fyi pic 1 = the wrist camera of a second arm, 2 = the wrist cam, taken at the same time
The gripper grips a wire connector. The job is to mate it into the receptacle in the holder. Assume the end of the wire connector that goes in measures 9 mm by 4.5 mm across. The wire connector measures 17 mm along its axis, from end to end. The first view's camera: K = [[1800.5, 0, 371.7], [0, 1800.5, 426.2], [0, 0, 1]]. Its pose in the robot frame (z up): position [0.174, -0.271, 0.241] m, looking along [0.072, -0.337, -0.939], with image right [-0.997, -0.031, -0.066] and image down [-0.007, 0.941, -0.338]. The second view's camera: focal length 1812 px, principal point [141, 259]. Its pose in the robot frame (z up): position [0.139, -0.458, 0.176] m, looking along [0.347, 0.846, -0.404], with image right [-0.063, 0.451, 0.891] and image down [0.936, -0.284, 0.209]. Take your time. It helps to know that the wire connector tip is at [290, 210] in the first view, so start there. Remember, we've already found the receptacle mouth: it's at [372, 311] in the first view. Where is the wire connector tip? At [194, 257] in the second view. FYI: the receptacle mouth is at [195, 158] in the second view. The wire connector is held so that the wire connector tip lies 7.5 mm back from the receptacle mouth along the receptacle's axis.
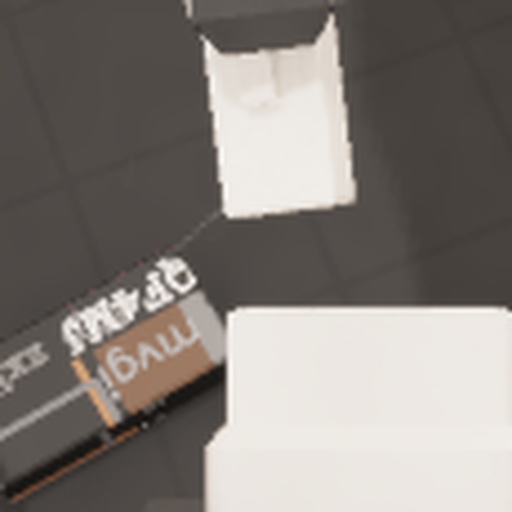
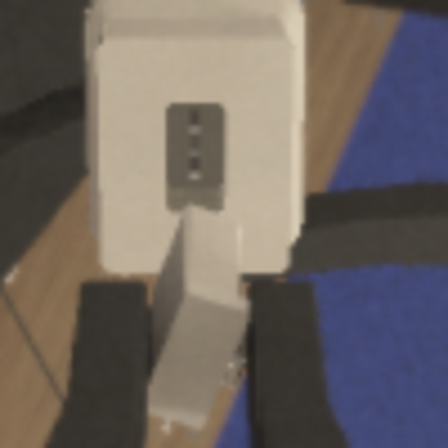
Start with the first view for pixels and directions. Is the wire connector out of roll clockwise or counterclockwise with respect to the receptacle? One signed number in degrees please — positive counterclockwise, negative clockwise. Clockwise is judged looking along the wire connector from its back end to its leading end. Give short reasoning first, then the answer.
Across its leading end, its midline runs from [236, 217] to [346, 202]
Matched to the receptacle, that would run from [231, 217] to [350, 203]
So it's rolled about 20° clockwise
Answer: -20
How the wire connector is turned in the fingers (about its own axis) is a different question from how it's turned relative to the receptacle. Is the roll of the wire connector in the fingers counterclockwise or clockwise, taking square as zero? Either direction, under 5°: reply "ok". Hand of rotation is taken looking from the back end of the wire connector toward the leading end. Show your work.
Across its leading end, its midline runs from [236, 217] to [346, 202]
Square in the fingers, that would run from [231, 217] to [350, 203]
So it's rolled about 20° clockwise
Answer: clockwise
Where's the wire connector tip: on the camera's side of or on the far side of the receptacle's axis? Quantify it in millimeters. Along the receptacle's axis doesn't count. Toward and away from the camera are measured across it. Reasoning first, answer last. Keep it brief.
The first view: leading end at [290, 210], receptacle at [372, 311]
The second view: leading end at [194, 257], receptacle at [195, 158]
Let g be the gap along the axis, d the offset away from the first view's camera, and s the offset to the right in the first view
s ≈ -6.1 mm
In the first view it looks 7.5 mm out along the axis: 1.0 g + 0.03 d = 7.5
In the second view it looks 0.0 mm across the axis (right is positive): -1.0 d - 0.03 s = 0.0
Solving: g = 7.5 mm, d = 0.2 mm
Answer: far side, 0.2 mm
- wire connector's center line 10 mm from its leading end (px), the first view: [274, 75]
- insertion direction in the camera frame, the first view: [0.00, 1.00, 0.09]
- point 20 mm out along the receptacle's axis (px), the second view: [194, 238]
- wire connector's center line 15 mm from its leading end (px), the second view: [194, 349]
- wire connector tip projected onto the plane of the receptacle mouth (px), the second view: [194, 226]
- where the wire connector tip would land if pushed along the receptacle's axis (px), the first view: [291, 311]
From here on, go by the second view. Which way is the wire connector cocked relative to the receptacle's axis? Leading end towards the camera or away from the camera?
towards
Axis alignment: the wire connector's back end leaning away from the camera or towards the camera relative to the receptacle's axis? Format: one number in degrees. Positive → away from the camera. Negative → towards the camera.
+7
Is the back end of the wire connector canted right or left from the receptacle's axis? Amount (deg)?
0°
